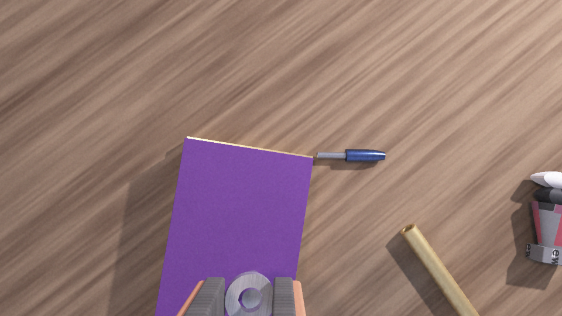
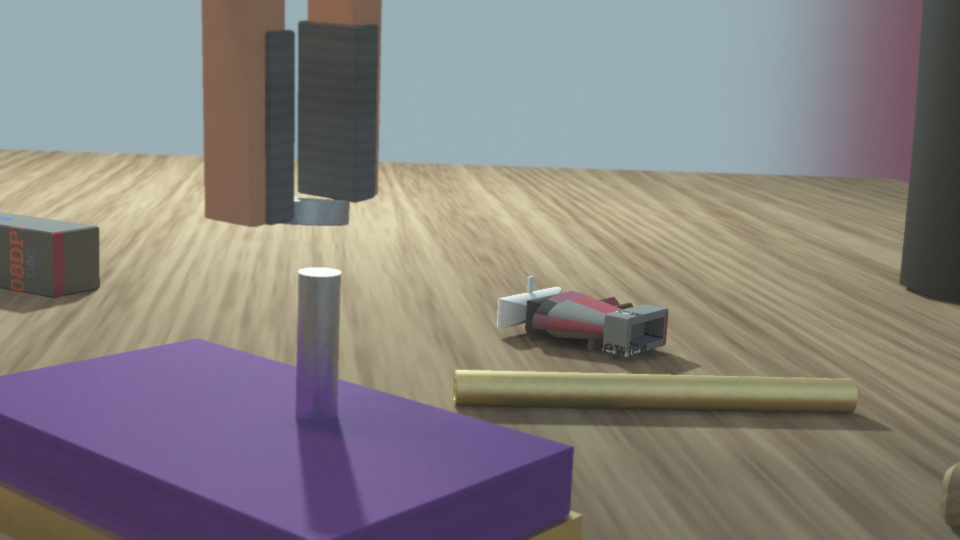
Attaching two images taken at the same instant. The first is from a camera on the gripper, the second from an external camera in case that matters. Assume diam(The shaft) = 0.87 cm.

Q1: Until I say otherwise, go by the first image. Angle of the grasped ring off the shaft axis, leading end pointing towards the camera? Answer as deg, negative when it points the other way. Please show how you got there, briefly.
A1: If it were straight, the grasped ring would be seen about 19° from end-on
It's seen about 17° from end-on
Its back end leans 19 - 17 = 2° nearer to the camera, so its leading end points further from the camera
Answer: -2
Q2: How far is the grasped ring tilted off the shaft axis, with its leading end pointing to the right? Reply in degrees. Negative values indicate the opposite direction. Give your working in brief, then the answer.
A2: Leading end at [249, 296]
10 mm back along its center line: [251, 304]
If it were straight, that would be at [249, 305]
The difference has a component of 2.3 px to the right
At about 2.6 px/mm, that's 2.3 / 2.6 = 0.9 mm
Its back end leans asin(0.9 / 10) = 5° that way, so its leading end points to the left
Answer: -5
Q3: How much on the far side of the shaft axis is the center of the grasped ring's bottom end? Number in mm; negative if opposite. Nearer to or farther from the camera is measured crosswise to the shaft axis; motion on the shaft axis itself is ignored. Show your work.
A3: The first image: leading end at [249, 296], shaft at [251, 299]
The second image: leading end at [299, 222], shaft at [319, 271]
Let g be the gap along the axis, d the offset away from the first image's camera, and s the offset to the right in the first image
s ≈ -1.0 mm
In the first image it looks -1.2 mm out along the axis: 0.34 g + 0.94 d + 0.01 s = -1.2
In the second image it looks 10.0 mm out along the axis: 0.98 g - 0.12 d + 0.14 s = 10.0
Solving: g = 9.8 mm, d = -4.8 mm
Answer: -4.8
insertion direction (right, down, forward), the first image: [-0.07, 0.04, 1.00]
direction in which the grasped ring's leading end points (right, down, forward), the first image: [-0.16, 0.08, 0.98]
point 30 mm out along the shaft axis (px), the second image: [323, 125]
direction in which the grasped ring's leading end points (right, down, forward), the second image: [-0.05, 1.00, 0.08]
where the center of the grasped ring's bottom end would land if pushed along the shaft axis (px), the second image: [298, 269]
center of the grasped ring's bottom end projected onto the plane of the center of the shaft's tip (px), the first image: [250, 288]
